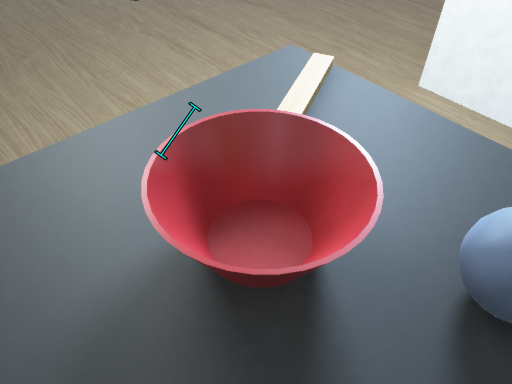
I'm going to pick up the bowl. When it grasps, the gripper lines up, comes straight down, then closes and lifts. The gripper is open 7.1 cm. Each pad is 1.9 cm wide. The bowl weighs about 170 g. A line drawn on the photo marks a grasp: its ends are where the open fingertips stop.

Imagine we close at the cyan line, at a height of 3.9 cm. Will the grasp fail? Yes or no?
Yes
